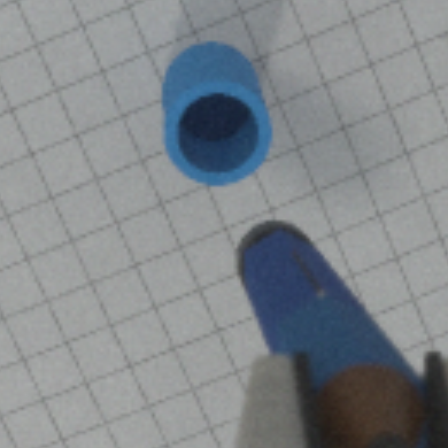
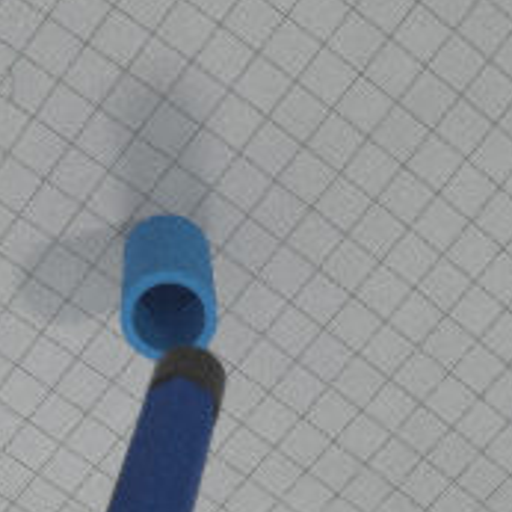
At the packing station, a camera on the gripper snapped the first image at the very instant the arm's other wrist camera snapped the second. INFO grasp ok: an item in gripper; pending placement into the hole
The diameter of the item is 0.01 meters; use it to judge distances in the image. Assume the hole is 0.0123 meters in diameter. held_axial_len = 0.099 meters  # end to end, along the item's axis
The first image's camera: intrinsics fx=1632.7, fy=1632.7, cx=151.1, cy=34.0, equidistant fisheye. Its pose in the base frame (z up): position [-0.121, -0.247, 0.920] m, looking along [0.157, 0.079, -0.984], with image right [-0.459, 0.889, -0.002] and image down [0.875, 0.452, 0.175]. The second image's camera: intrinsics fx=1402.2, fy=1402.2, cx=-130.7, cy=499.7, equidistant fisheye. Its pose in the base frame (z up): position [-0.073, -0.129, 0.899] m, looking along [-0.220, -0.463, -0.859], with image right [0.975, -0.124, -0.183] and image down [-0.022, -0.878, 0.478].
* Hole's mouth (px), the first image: (217, 133)
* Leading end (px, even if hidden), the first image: (274, 258)
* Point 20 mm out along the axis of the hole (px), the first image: (223, 167)
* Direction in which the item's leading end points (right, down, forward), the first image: [-0.01, 0.00, 1.00]
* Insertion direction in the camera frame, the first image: [0.00, -0.18, 0.98]
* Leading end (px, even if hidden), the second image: (190, 374)
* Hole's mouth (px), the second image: (169, 317)
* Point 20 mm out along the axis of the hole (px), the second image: (170, 365)
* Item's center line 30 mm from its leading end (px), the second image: (155, 494)
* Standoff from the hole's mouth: 41.7 mm
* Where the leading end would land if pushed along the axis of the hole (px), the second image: (184, 272)
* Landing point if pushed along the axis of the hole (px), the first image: (254, 173)

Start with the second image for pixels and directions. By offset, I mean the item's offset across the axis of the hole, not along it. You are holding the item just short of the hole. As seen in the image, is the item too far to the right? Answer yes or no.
Yes

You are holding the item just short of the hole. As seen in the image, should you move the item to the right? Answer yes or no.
No

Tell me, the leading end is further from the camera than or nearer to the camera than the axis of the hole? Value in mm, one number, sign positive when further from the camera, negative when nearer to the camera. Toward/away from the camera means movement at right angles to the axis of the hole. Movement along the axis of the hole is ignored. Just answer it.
-7.8

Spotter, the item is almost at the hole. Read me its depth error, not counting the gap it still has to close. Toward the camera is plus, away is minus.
+7.8 mm

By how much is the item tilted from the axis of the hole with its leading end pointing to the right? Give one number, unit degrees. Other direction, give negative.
9

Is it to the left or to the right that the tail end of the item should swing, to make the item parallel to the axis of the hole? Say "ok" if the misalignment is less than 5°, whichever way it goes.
Right

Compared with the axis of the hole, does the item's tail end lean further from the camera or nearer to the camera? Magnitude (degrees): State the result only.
Further, 4°

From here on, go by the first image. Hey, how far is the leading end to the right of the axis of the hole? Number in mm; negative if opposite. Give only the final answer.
5.6

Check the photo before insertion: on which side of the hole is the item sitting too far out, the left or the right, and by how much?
The right, 5.6 mm
